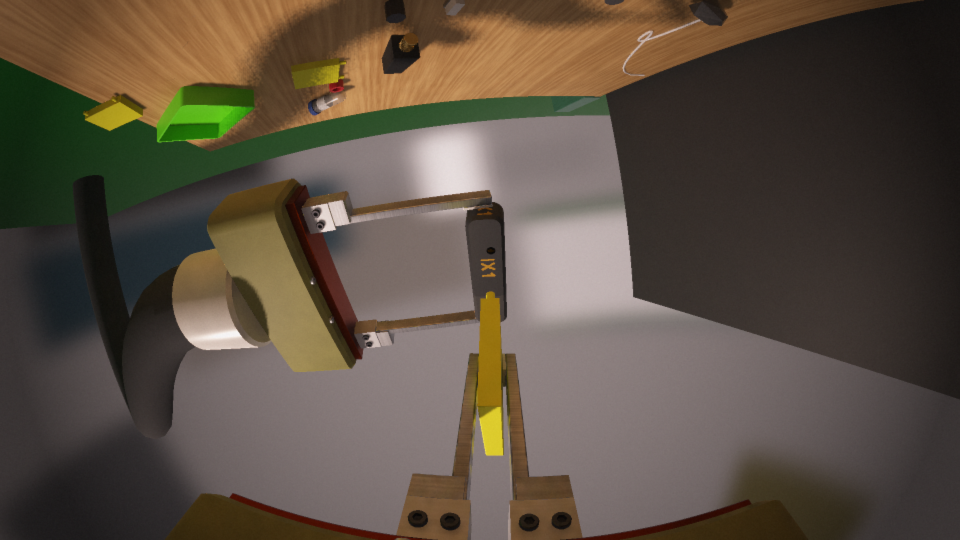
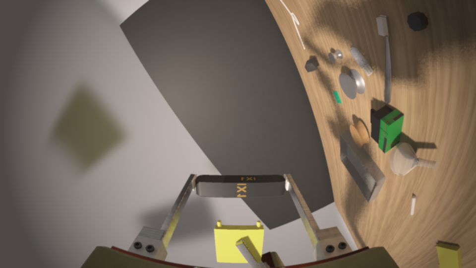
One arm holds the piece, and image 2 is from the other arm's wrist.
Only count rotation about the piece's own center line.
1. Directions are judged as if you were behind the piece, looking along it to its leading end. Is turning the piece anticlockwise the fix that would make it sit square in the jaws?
no
